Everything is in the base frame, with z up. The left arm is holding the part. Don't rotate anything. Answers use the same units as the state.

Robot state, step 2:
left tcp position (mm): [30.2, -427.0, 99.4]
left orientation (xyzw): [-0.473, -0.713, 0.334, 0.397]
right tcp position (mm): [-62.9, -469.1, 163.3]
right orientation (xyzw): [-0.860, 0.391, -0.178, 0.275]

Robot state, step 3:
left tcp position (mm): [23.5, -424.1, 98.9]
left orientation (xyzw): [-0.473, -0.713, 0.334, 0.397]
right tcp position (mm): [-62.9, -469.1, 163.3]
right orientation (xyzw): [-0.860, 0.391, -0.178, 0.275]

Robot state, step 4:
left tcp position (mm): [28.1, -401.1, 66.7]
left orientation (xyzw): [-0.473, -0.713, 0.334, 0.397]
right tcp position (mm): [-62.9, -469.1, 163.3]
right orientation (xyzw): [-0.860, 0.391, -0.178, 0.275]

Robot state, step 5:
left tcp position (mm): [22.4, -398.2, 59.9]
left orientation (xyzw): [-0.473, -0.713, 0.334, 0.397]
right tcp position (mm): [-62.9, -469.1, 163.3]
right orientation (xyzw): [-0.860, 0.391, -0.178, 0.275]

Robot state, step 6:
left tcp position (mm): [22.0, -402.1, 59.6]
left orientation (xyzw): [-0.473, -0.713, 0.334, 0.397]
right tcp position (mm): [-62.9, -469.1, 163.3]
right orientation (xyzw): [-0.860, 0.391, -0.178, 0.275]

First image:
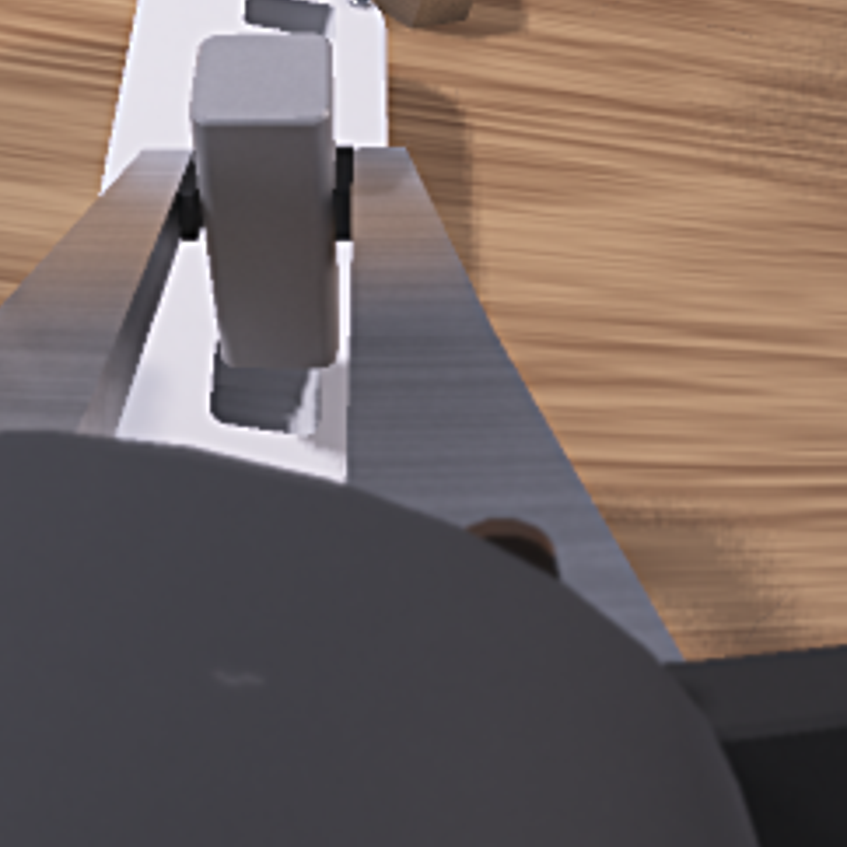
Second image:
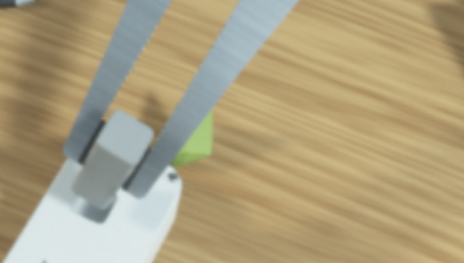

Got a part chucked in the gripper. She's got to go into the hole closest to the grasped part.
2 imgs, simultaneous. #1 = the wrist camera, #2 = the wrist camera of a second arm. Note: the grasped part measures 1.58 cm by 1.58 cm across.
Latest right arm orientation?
[-0.860, 0.391, -0.178, 0.275]
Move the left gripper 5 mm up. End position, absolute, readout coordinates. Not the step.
[22.0, -402.1, 64.6]
